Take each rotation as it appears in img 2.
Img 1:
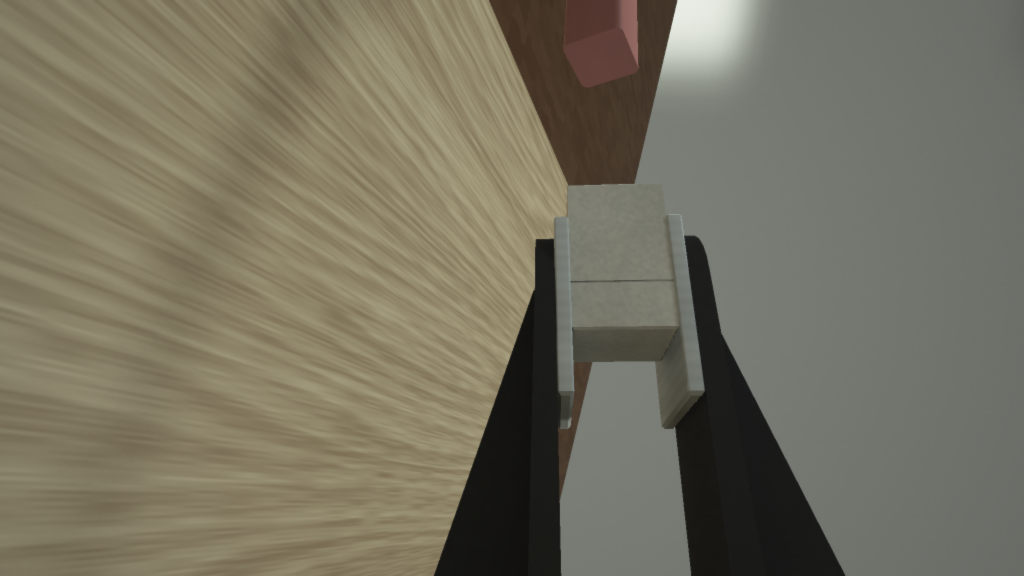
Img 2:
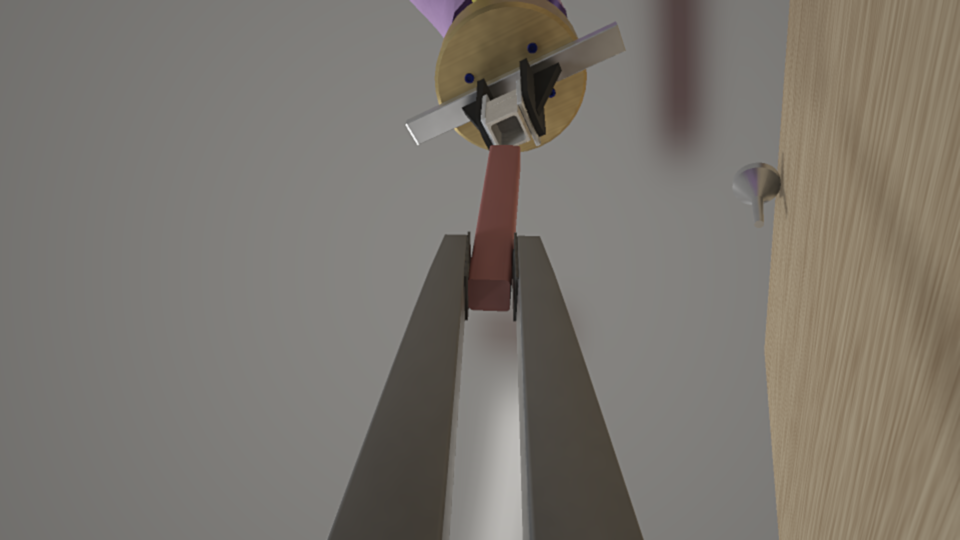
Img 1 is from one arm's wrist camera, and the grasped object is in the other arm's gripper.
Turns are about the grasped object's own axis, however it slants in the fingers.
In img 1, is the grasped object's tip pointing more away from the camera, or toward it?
toward

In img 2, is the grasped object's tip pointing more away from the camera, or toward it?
away

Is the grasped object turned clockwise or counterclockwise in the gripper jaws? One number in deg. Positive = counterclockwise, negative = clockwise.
3
